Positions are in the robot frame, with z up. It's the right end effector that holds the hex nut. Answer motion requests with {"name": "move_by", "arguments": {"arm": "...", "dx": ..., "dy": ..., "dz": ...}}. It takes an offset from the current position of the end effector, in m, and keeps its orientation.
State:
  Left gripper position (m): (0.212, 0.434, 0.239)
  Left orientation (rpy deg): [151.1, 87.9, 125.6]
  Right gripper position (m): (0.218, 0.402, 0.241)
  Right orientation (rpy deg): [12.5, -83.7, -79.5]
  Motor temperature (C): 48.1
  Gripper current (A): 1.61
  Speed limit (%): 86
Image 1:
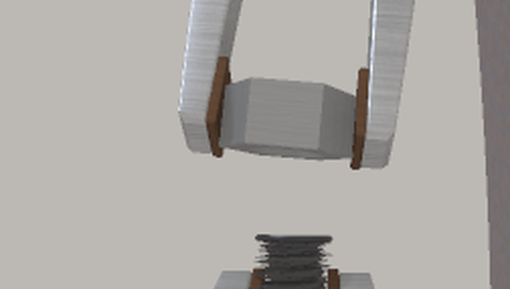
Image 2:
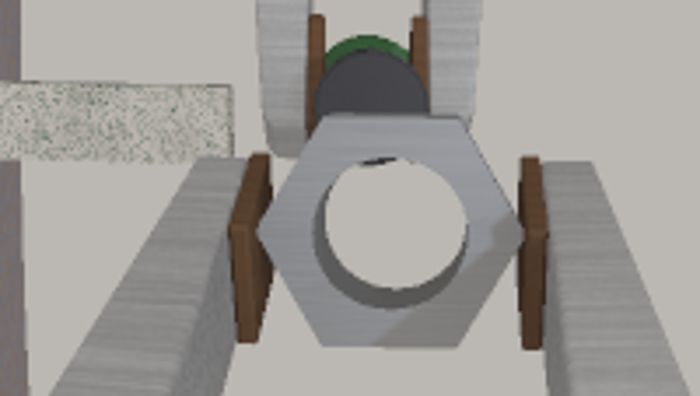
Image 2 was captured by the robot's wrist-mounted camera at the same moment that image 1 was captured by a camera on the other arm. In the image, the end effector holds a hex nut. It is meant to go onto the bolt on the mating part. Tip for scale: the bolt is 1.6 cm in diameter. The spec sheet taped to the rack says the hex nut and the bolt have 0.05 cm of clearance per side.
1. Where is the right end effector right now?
(0.218, 0.402, 0.241)
